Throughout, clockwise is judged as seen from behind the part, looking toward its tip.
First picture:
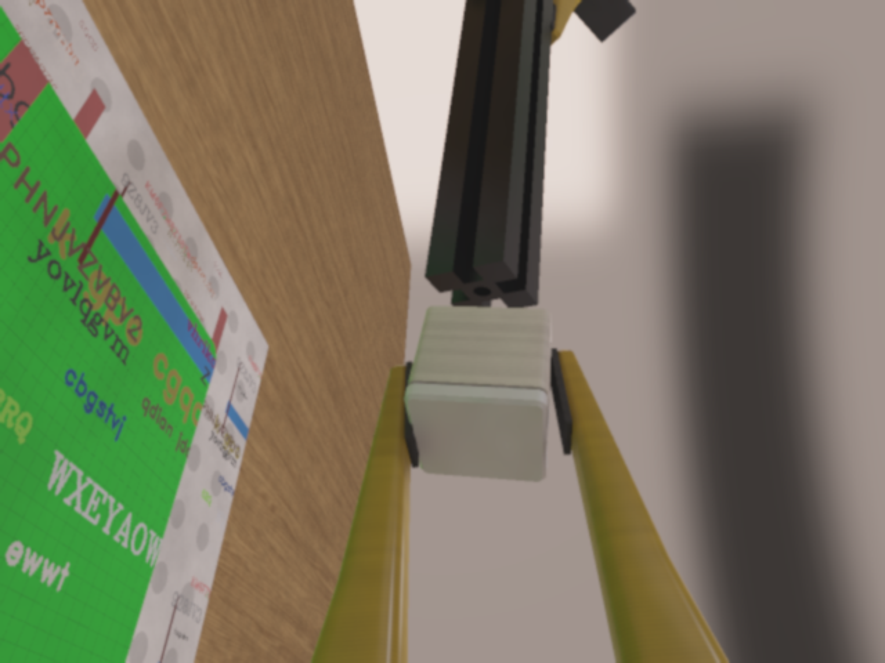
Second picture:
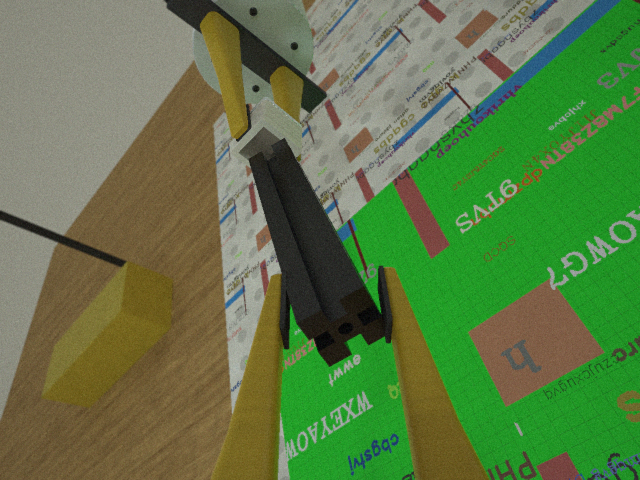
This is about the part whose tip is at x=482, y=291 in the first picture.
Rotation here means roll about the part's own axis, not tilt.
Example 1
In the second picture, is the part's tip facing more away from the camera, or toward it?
Away
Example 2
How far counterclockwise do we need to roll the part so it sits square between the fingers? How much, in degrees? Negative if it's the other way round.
-22.9
